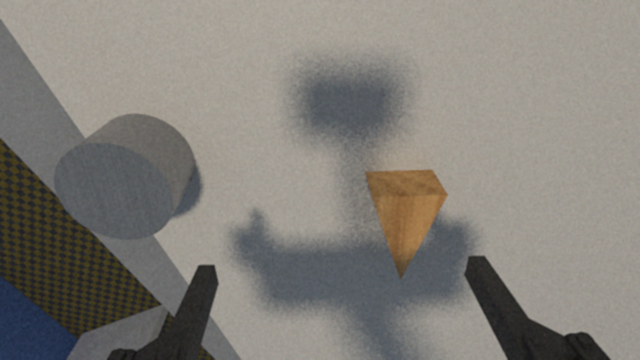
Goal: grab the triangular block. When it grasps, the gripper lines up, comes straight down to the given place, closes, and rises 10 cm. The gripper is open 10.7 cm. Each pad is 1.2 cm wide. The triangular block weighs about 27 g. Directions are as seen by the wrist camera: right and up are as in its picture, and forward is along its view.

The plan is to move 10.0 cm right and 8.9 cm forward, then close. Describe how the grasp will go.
A finger hits the triangular block on the way in.

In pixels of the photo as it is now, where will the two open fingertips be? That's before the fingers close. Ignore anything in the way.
(403, 239) and (561, 234)

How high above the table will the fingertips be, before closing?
1.5 cm

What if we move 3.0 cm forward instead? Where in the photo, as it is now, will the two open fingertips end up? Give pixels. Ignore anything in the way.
(233, 258) and (442, 252)

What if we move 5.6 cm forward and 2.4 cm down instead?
(244, 290) and (427, 284)

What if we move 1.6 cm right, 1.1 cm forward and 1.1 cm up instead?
(260, 244) and (491, 236)

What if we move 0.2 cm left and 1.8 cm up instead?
(211, 231) and (460, 223)
